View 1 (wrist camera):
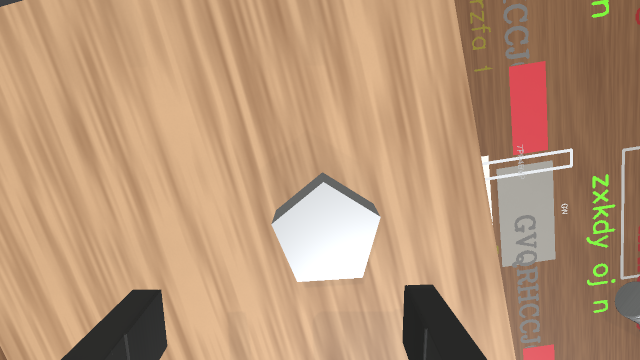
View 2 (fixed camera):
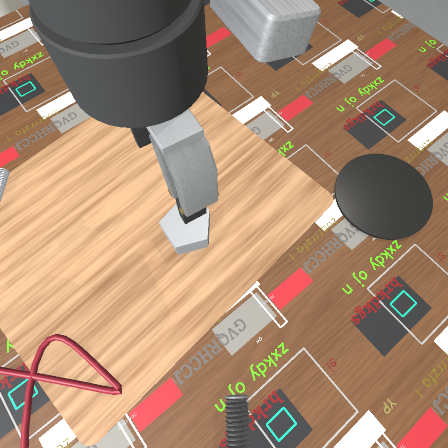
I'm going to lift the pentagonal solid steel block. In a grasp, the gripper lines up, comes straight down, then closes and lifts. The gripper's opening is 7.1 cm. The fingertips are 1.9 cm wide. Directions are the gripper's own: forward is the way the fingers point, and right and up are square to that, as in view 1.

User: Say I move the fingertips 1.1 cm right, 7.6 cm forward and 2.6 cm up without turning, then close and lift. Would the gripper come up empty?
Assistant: Yes
